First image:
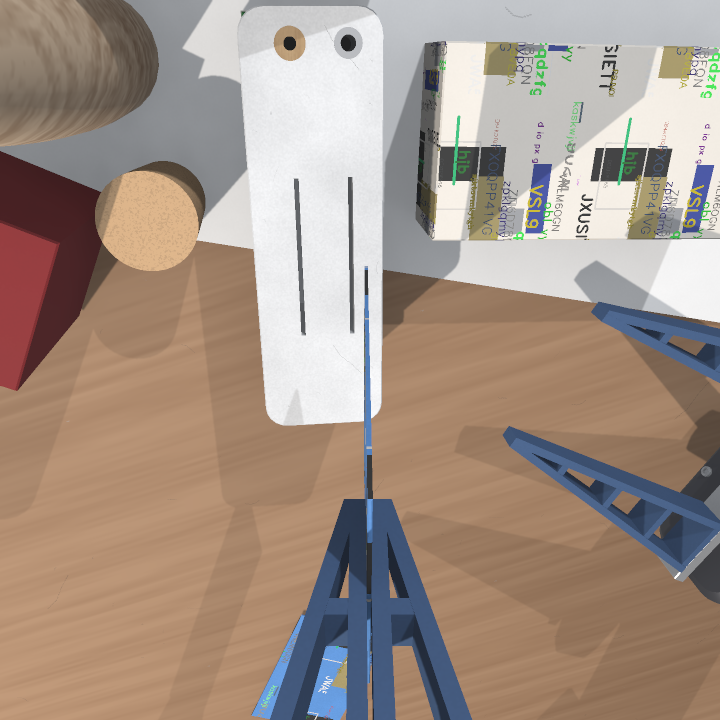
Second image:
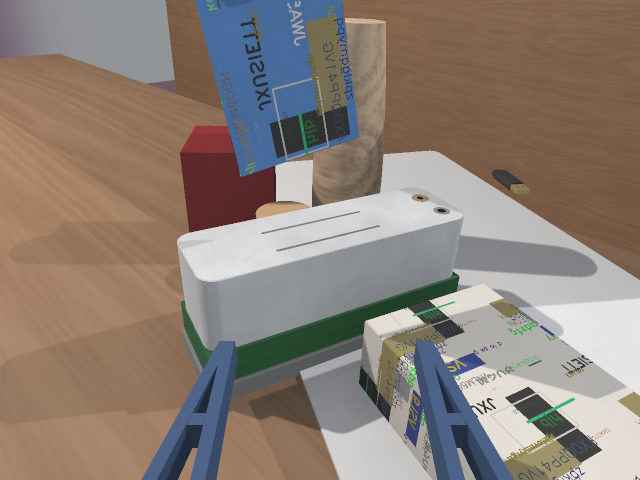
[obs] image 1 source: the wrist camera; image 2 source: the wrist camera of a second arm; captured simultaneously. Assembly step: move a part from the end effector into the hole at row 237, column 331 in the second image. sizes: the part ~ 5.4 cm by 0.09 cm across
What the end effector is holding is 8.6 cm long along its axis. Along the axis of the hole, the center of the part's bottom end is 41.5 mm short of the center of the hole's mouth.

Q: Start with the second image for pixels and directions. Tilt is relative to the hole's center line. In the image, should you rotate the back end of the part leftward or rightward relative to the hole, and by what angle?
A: Rightward, 10.9°
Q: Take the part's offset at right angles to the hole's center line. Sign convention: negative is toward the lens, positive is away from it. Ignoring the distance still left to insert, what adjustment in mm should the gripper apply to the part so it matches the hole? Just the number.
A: 8
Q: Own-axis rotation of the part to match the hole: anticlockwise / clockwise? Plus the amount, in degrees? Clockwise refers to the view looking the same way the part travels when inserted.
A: 0.0°
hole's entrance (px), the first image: x=351, y=259
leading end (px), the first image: x=365, y=349
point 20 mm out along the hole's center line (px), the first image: x=356, y=276
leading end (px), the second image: x=302, y=156
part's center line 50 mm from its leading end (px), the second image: x=277, y=21
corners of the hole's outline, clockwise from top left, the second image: x=277, y=249, x=377, y=225, x=379, y=226, x=279, y=251
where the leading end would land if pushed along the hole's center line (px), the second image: x=301, y=245
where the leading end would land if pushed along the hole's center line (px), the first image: x=353, y=301
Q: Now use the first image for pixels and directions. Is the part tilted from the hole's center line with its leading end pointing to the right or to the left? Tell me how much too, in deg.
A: right, 7.7°
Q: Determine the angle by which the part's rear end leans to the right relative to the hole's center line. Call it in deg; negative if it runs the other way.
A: -7.7
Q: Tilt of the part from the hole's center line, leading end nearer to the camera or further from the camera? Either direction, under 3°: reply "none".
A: nearer
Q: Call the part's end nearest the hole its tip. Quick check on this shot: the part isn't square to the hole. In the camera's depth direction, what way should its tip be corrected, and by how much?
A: Away from the camera, 7.8°
